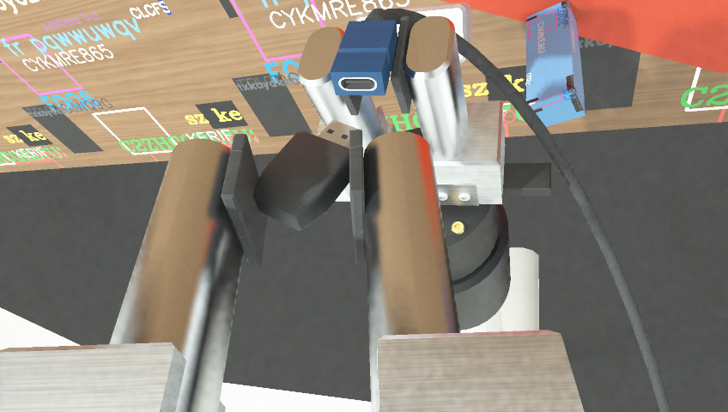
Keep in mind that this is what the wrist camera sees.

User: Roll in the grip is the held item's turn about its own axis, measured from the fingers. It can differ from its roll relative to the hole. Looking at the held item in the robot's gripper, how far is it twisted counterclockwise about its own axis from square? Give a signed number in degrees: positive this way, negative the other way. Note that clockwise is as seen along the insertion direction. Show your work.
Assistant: Across its tip, its midline runs from x=331, y=122 to x=363, y=133
Square in the fingers, that would run from x=331, y=120 to x=363, y=135
So it's rolled about 8° counterclockwise
Final answer: 8
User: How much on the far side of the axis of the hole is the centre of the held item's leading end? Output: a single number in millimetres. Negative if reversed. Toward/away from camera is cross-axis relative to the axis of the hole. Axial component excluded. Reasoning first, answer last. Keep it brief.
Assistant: Tip at x=347, y=127, hole at x=357, y=84
Gap along the axis ≈ 21.8 mm
Pushed straight in, it lands at x=366, y=64
Its miss has a component of 21.2 px towards the camera
Scale that way ≈ 3.24 px/mm
Offset = 21.2 / 3.24 = 6.5 mm
Final answer: -6.5
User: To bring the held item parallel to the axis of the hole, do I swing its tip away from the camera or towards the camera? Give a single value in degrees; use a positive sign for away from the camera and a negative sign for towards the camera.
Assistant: 10
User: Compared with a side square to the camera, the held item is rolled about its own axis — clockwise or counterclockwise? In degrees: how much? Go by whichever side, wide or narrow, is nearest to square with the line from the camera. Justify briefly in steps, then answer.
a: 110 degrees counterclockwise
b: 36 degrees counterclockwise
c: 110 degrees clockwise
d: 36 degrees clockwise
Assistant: Across its tip, its midline runs from x=331, y=122 to x=363, y=133
Square to the camera, that would run from x=332, y=115 to x=361, y=140
So it's rolled about 36° counterclockwise
Final answer: b
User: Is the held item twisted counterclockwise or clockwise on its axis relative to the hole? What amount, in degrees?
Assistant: 1 degree clockwise
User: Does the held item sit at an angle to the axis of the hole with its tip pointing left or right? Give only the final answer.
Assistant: Right
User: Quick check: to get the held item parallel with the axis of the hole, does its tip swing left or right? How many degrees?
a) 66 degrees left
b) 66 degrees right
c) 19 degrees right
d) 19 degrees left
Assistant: d
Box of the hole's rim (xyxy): [340, 78, 375, 89]
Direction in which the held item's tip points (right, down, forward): [0.53, -0.73, 0.44]
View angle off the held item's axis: 58 degrees
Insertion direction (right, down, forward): [0.19, -0.79, 0.58]
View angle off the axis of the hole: 41 degrees
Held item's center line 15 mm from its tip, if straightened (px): x=330, y=181
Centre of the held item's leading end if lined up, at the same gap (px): x=338, y=146
